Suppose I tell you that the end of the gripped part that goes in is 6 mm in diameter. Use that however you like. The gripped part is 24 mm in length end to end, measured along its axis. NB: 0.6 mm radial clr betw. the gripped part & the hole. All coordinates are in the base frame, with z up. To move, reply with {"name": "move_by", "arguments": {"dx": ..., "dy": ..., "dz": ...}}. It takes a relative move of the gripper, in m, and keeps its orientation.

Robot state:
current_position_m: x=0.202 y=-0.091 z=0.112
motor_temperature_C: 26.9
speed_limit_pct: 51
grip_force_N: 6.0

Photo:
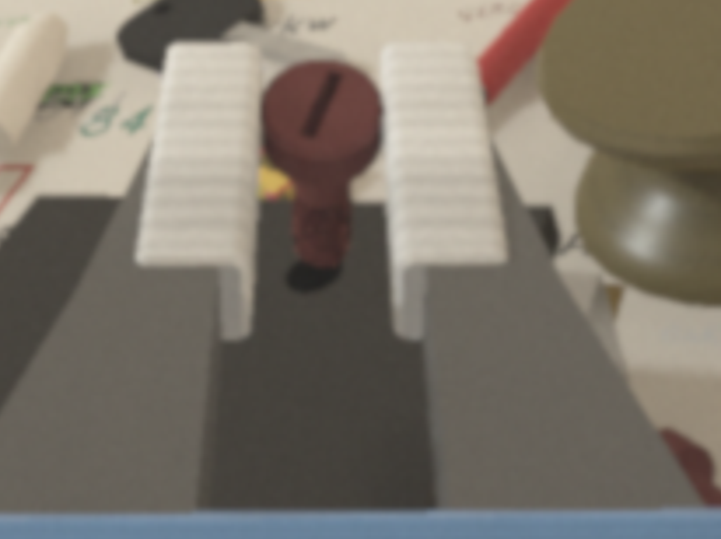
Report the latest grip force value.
6.0 N
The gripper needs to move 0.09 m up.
{"name": "move_by", "arguments": {"dx": 0.000, "dy": 0.000, "dz": 0.090}}
